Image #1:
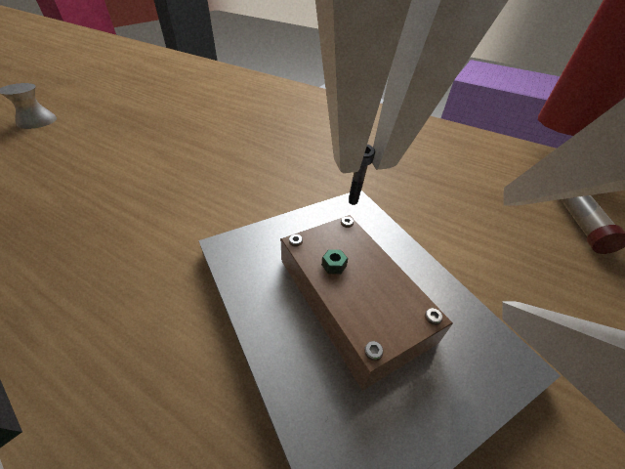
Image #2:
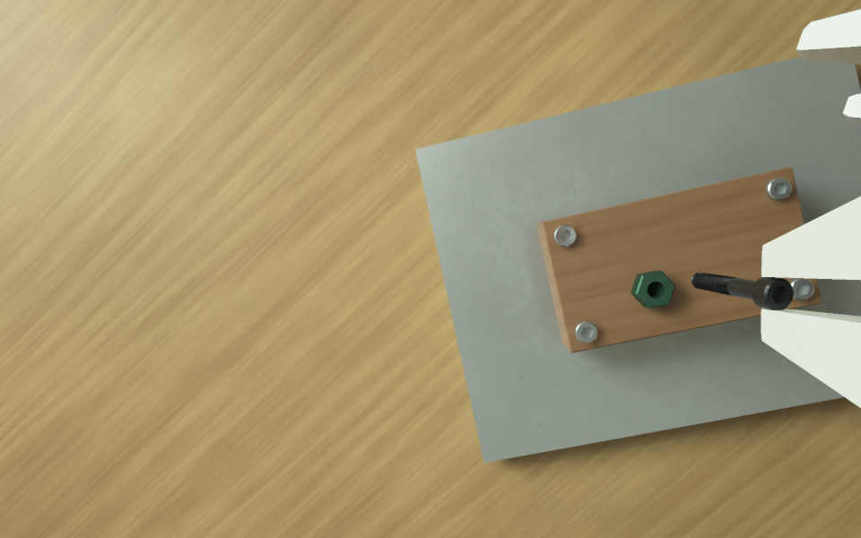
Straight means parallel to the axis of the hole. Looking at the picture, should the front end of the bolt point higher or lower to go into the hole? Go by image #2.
lower

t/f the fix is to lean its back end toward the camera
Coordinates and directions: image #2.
true

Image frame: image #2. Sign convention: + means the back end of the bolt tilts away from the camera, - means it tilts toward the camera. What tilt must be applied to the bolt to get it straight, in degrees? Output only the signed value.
-13

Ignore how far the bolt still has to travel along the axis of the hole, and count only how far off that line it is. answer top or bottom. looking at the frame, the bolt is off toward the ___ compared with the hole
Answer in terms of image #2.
top

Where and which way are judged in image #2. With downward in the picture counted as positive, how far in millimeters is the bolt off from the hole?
-4 mm

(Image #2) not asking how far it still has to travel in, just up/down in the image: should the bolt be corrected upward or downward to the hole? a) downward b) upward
a
